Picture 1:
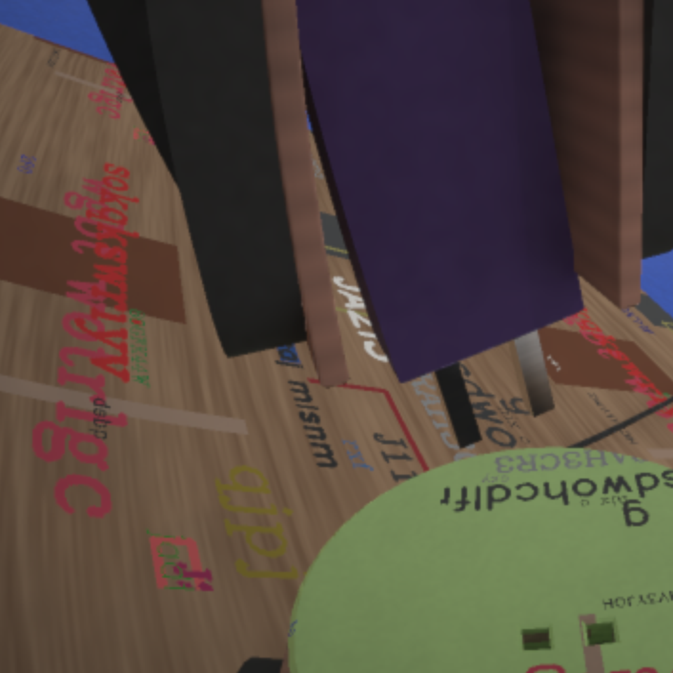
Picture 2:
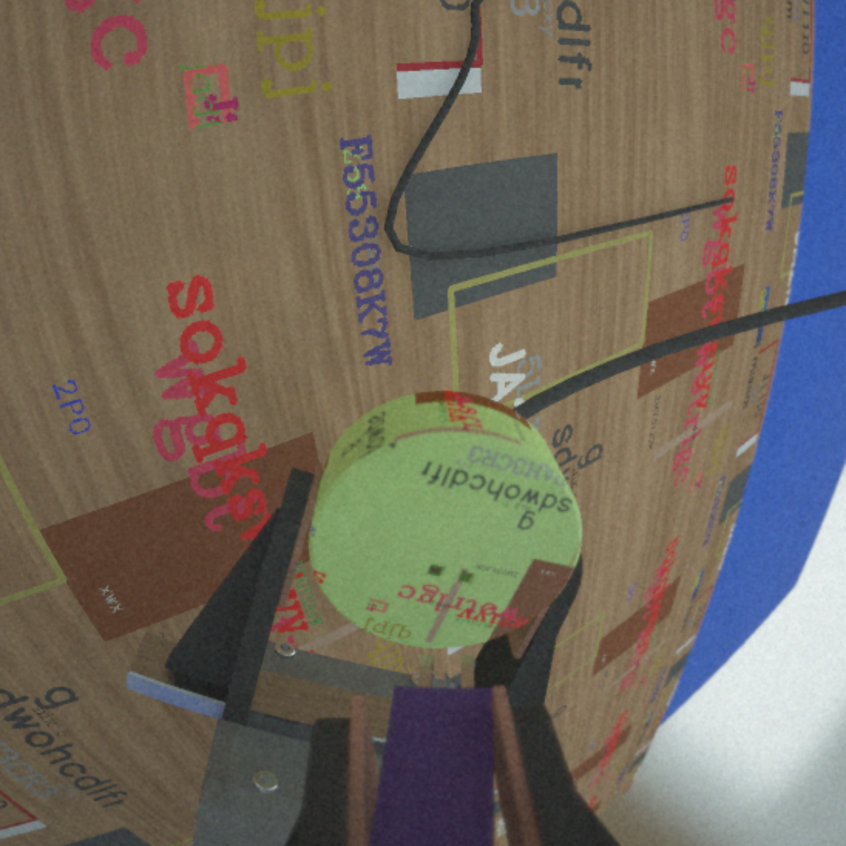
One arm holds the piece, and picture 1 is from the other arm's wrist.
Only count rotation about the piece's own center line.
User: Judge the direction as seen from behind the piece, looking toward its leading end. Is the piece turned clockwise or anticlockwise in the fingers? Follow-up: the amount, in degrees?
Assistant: 0°
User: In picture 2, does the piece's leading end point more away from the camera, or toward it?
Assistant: Away
